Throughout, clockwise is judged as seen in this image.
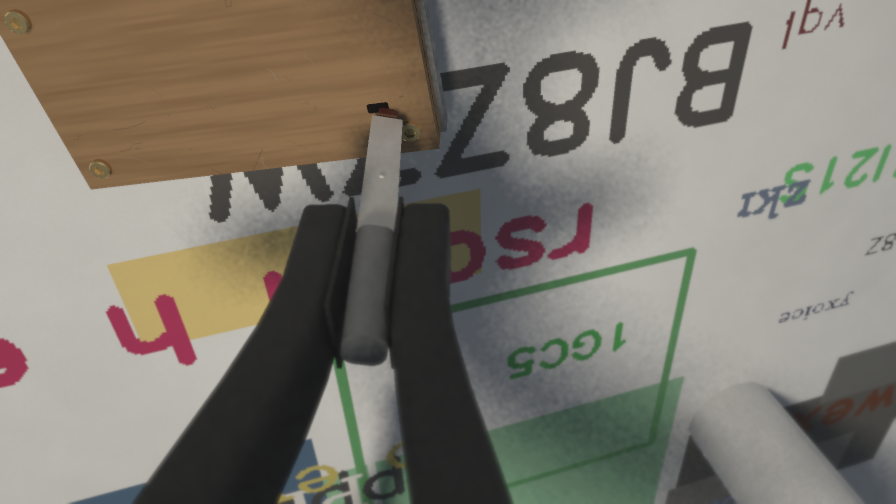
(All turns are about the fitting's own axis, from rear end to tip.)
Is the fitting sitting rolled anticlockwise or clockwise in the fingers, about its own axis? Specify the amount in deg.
clockwise, 13 degrees
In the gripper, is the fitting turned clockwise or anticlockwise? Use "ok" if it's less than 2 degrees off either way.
clockwise
